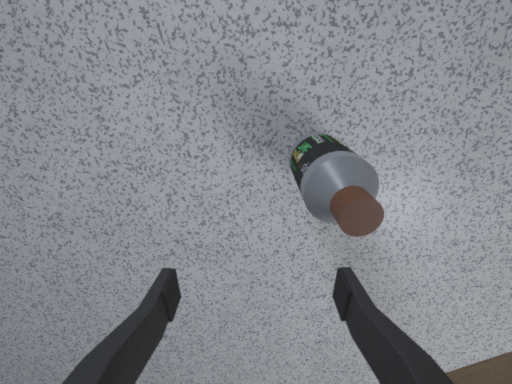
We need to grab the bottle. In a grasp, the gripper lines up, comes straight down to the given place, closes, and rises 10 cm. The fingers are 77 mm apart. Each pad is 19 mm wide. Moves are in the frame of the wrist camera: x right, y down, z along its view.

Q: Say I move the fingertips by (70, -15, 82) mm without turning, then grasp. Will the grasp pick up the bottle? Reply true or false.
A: false

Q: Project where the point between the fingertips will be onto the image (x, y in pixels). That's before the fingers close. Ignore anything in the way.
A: (338, 226)
